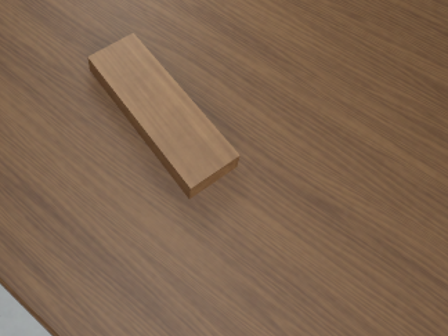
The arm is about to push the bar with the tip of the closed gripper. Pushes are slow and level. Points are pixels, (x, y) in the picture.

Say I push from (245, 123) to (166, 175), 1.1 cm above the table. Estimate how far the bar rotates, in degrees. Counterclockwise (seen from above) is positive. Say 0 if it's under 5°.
-35
